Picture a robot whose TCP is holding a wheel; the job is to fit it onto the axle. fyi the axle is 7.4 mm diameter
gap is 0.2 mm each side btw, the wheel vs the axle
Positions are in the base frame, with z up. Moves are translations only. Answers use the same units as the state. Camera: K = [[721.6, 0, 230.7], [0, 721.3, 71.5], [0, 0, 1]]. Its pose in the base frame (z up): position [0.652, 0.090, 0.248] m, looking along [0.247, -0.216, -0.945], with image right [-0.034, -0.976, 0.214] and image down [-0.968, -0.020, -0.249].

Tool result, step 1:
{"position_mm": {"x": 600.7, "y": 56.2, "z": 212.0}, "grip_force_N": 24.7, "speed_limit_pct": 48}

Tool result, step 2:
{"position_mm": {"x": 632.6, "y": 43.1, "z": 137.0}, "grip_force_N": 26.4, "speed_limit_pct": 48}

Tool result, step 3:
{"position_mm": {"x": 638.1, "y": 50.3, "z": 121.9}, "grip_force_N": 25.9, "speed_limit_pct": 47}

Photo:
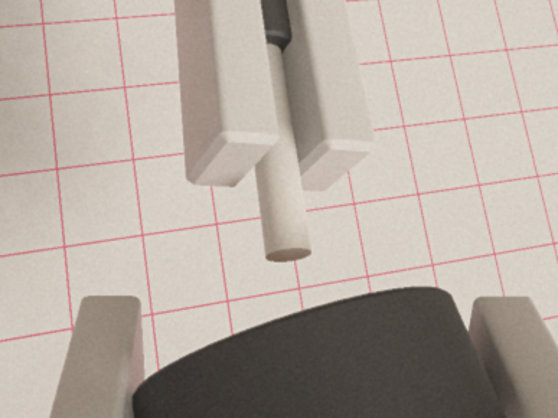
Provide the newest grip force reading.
25.9 N
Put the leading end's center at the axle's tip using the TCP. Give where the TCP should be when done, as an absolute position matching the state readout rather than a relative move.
{"x": 652.9, "y": 52.7, "z": 130.3}
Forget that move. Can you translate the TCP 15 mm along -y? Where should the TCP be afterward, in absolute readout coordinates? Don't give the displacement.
{"x": 638.1, "y": 35.3, "z": 121.9}
